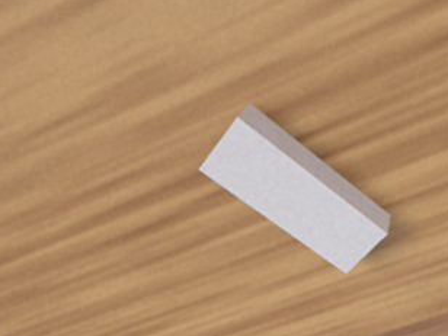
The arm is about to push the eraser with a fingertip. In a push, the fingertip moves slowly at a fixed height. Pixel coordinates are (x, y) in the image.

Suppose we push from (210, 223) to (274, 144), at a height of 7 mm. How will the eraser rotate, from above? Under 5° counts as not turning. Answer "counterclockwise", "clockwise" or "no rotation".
clockwise
